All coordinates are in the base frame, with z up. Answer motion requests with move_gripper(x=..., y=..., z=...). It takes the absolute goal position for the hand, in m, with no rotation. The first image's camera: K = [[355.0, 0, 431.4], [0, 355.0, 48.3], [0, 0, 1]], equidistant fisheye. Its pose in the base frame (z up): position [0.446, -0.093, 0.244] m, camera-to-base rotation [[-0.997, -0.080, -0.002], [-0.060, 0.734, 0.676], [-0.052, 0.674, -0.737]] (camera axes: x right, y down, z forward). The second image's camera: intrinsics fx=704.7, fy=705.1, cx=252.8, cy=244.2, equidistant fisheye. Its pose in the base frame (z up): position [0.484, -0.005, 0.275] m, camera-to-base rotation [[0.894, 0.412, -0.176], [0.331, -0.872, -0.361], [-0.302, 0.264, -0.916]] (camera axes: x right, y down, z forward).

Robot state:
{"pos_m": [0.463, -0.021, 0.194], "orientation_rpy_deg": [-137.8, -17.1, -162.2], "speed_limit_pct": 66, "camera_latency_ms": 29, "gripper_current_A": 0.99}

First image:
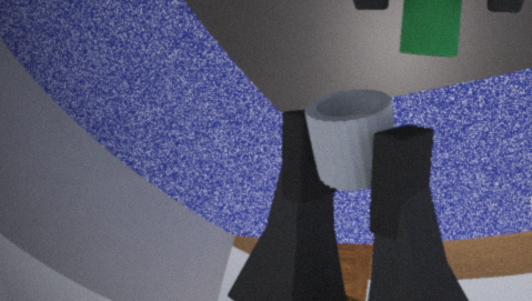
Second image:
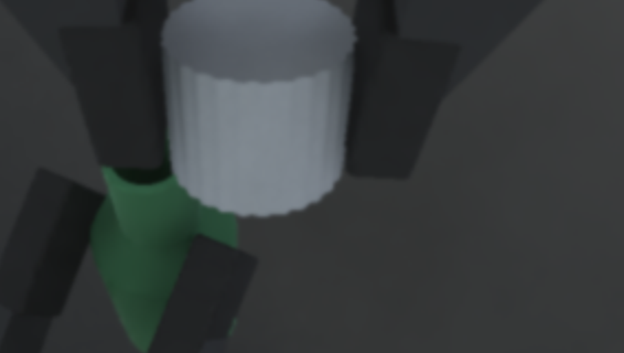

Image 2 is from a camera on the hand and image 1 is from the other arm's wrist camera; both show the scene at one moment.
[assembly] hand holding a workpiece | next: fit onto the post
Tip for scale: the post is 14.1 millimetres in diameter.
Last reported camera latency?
29 ms
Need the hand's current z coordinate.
0.194 m
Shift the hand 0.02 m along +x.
move_gripper(x=0.483, y=-0.021, z=0.194)
